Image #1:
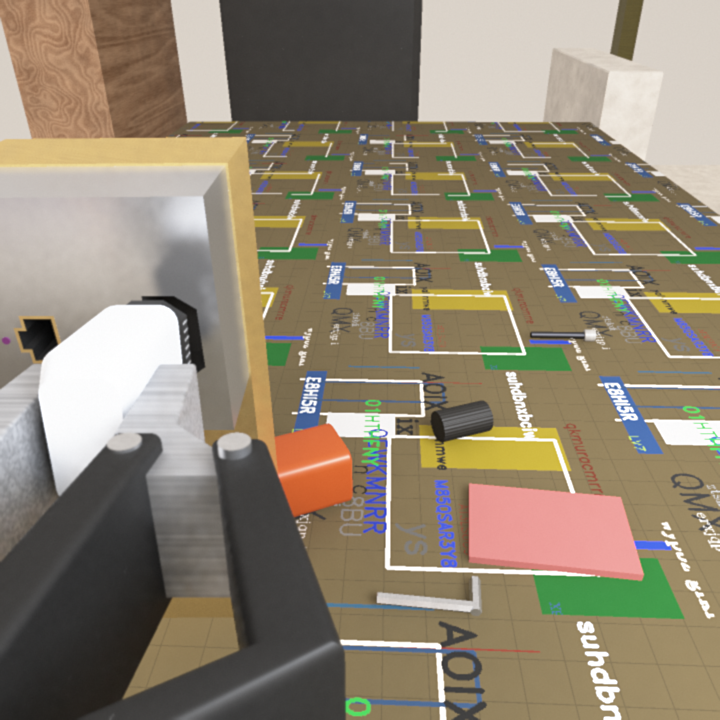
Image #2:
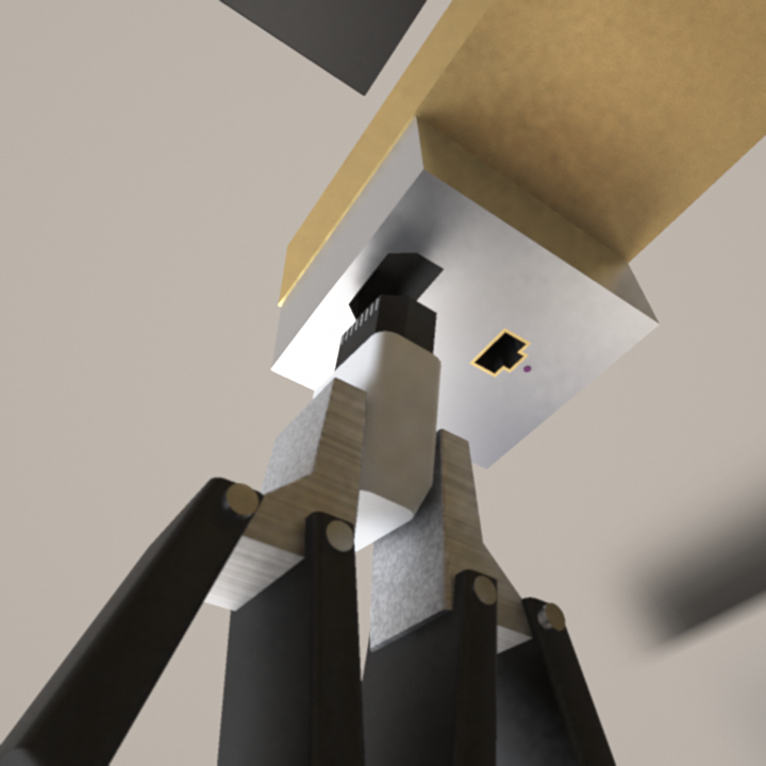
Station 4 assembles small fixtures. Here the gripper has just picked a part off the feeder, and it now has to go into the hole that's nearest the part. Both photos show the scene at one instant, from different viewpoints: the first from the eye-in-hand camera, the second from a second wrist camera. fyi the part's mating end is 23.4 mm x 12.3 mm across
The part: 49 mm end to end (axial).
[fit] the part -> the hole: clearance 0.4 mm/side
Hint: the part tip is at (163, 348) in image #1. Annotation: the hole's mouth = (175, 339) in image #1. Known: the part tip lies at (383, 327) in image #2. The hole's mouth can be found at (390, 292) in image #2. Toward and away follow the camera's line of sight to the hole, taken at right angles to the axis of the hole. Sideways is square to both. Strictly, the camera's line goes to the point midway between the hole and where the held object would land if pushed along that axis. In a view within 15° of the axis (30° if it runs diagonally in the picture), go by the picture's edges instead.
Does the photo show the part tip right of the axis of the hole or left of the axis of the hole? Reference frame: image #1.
Left
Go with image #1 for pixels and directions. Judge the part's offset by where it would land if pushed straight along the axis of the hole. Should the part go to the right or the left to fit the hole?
It should go to the right.
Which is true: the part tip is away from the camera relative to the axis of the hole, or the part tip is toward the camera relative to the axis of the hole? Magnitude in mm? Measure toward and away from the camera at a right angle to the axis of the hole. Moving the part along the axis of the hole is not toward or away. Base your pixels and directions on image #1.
Toward, 2.7 mm
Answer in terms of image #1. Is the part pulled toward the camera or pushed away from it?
pulled
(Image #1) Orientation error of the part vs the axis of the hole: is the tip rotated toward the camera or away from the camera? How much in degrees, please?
Away, 10 deg
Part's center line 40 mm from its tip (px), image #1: (105, 420)
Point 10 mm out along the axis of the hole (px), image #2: (391, 318)
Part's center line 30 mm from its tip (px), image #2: (366, 437)
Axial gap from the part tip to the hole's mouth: 10.0 mm
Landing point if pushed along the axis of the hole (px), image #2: (382, 301)
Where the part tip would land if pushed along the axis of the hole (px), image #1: (174, 328)
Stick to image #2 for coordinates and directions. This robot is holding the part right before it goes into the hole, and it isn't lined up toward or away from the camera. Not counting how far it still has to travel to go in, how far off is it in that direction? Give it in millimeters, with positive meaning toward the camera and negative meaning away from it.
-2.4 mm
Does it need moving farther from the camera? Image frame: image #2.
No.
